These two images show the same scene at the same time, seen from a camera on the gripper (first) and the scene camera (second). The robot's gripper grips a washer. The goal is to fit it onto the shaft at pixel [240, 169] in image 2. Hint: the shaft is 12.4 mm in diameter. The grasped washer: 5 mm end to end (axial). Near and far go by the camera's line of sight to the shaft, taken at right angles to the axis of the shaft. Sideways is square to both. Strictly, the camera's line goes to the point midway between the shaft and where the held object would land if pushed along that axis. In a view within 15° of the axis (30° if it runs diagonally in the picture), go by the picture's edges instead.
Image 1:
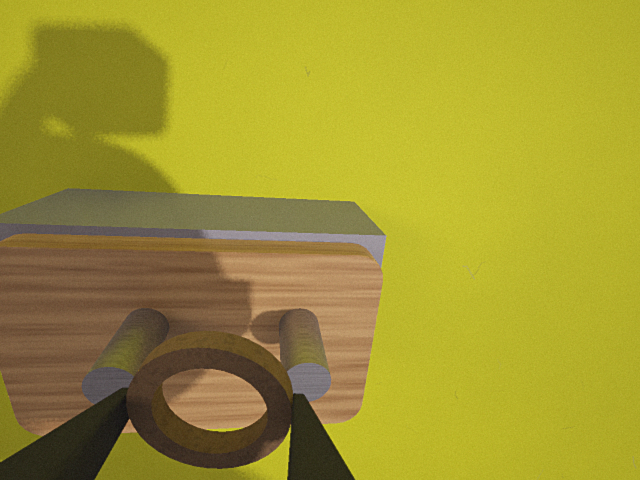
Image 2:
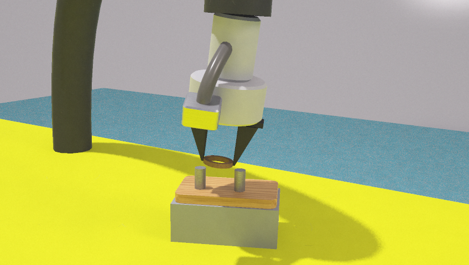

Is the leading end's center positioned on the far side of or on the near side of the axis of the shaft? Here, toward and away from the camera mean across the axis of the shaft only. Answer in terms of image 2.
Near side
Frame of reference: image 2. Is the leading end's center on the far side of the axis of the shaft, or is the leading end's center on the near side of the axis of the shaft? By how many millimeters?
1.5 mm to the near side
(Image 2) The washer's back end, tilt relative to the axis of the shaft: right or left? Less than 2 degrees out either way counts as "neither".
Right
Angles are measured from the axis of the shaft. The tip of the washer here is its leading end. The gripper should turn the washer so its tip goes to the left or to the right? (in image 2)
So the tip goes to the right.
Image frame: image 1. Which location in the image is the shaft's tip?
[111, 388]
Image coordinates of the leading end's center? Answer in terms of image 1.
[216, 393]
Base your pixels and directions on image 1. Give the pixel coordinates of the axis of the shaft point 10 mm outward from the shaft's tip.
[89, 427]
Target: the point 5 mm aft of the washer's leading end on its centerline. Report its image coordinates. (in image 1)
[210, 412]
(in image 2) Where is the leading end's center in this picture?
[217, 164]
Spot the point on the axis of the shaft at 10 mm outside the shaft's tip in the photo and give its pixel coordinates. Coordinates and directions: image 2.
[240, 161]
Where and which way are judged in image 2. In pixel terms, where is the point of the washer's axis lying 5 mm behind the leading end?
[218, 159]
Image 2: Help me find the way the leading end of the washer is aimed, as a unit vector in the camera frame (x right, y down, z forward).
[-0.14, 0.97, 0.22]
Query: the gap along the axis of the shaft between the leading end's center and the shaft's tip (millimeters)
6.6
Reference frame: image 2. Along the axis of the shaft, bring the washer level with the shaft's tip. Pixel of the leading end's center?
[217, 169]
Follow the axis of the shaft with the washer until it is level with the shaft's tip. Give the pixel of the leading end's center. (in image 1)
[220, 371]
